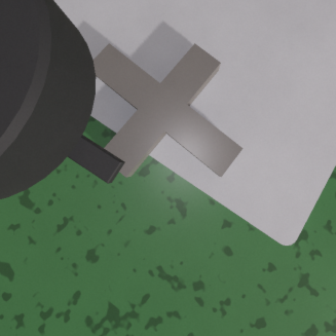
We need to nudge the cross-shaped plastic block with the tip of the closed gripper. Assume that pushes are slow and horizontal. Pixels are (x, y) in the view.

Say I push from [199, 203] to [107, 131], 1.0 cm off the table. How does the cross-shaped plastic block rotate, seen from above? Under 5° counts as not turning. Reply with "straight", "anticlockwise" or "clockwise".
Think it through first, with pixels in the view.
In the view, it goes mostly left.
The center of mass is at [163, 109].
The push's line passes below the center of mass.
Pushing left, below the center of mass, turns it clockwise.
Answer: clockwise
